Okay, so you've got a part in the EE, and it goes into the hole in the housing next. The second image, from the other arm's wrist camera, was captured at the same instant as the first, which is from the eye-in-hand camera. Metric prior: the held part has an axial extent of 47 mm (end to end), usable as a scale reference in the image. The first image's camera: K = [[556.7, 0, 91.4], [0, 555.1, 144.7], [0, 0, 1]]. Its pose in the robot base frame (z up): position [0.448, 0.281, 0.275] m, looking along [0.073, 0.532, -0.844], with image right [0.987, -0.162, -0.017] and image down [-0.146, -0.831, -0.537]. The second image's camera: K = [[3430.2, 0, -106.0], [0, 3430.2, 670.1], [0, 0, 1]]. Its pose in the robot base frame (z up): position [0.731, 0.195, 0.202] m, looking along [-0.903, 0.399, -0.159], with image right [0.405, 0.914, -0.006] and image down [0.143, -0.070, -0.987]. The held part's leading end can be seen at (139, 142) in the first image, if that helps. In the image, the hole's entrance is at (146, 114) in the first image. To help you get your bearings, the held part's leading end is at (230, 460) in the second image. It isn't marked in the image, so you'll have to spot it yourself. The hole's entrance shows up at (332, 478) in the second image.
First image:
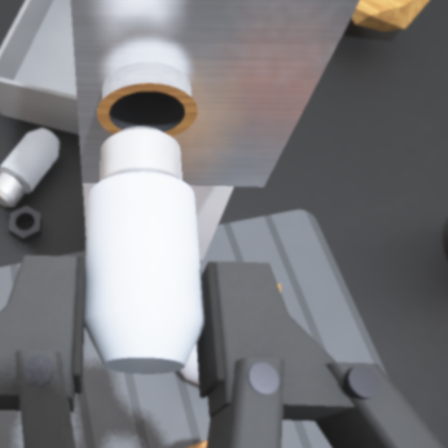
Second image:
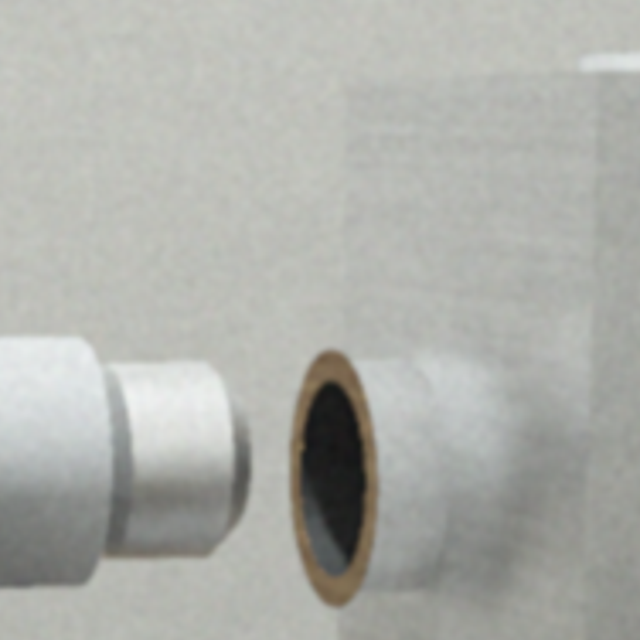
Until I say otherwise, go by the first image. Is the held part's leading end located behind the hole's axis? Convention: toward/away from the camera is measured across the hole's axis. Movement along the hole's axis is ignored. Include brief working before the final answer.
The first image: tip at (139, 142), hole at (146, 114)
The second image: tip at (230, 460), hole at (332, 478)
Let g be the gap along the axis, d the offset away from the first image's camera, and s the offset to the right in the first image
s ≈ -1.7 mm
In the first image it looks 6.1 mm out along the axis: 0.81 g + 0.58 d = 6.1
In the second image it looks -1.9 mm across the axis (down is positive): 1.0 d + 0.04 s = -1.9
Solving: g = 8.8 mm, d = -1.8 mm
Final answer: no
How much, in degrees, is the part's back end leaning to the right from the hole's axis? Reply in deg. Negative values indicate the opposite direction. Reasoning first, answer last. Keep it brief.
Tip at (139, 142)
30 mm back along its center line: (142, 274)
If it were straight, that would be at (142, 274)
The difference has a component of 0.2 px to the right
At about 5.3 px/mm, that's 0.2 / 5.3 = 0.0 mm
Its back end leans asin(0.0 / 30) = 0° that way
Final answer: 0
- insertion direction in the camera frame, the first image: [0.03, -0.84, 0.54]
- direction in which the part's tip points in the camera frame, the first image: [0.03, -0.84, 0.55]
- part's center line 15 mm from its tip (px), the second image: (65, 463)
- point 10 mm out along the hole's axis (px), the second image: (224, 482)
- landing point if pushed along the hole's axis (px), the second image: (325, 457)
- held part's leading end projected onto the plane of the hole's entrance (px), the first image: (139, 109)
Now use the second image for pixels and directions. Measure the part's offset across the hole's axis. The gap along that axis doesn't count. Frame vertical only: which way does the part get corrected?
Toward the bottom
